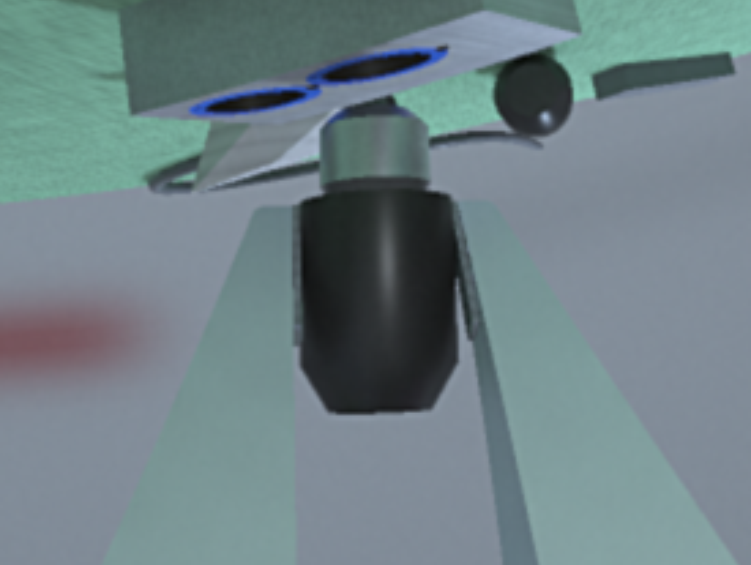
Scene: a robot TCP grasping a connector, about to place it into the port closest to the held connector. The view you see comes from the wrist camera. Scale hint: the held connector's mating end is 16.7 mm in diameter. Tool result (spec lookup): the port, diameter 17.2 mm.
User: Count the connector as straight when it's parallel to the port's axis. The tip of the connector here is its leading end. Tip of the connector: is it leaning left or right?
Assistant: Right.
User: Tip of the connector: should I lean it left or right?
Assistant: Left.
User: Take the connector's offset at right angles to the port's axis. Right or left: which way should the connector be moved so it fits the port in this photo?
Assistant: right
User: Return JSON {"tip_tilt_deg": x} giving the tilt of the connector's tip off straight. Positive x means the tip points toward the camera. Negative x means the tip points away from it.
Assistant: {"tip_tilt_deg": -7}
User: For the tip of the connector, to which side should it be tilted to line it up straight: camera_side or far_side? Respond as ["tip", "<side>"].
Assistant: ["tip", "camera_side"]
